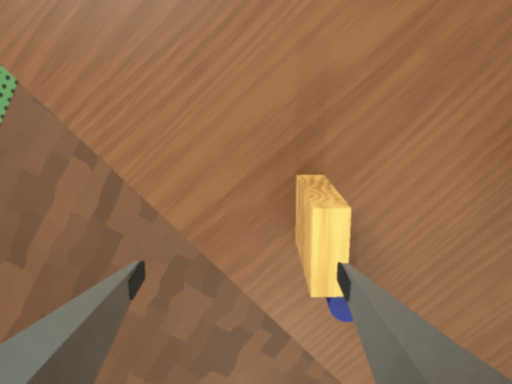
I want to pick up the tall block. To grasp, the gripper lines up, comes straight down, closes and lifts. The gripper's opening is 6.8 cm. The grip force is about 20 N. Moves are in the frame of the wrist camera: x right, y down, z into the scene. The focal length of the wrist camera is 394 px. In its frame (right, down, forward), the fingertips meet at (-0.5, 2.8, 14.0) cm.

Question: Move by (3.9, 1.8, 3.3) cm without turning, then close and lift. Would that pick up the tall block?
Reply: No

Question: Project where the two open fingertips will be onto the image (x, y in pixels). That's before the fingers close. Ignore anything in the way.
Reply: (254, 295) and (408, 296)

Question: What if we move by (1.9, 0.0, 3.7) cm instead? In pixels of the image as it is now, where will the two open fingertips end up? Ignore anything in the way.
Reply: (211, 252) and (362, 254)

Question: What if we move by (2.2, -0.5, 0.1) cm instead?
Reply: (209, 254) and (398, 256)

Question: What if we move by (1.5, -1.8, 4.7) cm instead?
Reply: (204, 212) and (347, 213)

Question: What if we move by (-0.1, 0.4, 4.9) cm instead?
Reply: (171, 256) and (313, 257)
